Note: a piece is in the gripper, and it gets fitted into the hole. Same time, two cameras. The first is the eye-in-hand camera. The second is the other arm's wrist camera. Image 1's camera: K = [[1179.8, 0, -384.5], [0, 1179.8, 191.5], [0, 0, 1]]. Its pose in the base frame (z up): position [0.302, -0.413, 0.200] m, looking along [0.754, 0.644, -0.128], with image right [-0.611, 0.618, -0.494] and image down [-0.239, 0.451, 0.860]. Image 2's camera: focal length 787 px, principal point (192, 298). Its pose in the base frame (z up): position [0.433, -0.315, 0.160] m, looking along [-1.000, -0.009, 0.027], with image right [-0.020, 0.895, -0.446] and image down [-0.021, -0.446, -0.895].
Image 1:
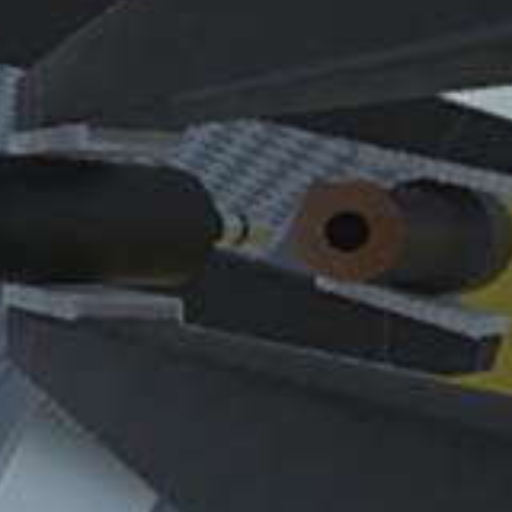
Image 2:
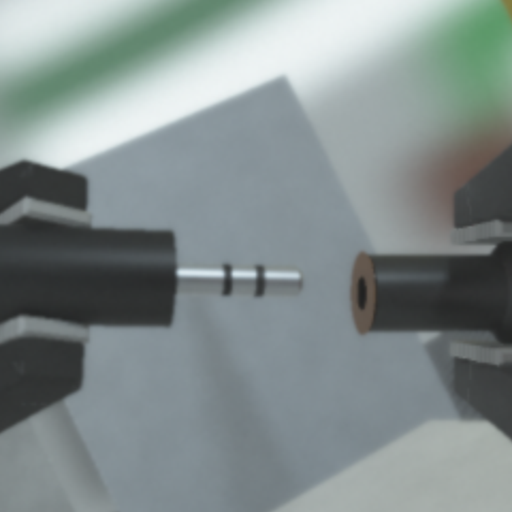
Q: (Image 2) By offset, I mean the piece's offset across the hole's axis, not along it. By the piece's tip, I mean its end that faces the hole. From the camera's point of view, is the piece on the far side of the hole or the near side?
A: The near side

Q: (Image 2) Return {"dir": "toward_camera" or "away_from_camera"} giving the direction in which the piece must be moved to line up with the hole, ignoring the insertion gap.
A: {"dir": "away_from_camera"}

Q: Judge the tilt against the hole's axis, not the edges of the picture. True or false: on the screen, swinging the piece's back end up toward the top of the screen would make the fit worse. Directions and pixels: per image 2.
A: True

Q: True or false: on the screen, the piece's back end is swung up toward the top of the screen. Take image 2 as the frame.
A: True

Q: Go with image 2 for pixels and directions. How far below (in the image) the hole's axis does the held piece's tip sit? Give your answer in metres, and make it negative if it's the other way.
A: -0.001

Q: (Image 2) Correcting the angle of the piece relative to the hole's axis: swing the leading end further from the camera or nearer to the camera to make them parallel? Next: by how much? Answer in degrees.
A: Nearer, 4 degrees

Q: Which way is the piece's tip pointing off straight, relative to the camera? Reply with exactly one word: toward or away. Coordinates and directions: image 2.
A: away

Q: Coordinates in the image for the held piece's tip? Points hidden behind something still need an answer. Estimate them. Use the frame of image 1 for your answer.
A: (257, 229)

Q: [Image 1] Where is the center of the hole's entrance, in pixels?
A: (346, 231)

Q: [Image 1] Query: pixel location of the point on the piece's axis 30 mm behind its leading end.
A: (35, 220)

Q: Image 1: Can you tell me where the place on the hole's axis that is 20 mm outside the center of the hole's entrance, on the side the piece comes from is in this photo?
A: (233, 224)

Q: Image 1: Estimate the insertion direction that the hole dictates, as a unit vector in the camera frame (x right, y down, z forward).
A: [0.83, 0.05, 0.56]

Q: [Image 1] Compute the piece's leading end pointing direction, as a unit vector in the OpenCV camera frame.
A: [0.86, 0.04, 0.50]

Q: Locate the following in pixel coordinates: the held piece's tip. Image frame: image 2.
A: (299, 282)

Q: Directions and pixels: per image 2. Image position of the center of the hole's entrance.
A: (362, 293)

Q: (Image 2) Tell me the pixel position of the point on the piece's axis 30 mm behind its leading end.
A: (16, 274)

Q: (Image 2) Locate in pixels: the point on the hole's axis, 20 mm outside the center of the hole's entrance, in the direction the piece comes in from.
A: (186, 294)

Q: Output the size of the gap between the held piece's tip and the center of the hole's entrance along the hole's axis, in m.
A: 0.008 m

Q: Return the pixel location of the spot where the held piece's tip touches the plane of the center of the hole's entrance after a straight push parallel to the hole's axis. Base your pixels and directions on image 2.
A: (372, 282)

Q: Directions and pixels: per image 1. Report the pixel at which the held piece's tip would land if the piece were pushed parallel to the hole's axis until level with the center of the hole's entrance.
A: (300, 231)
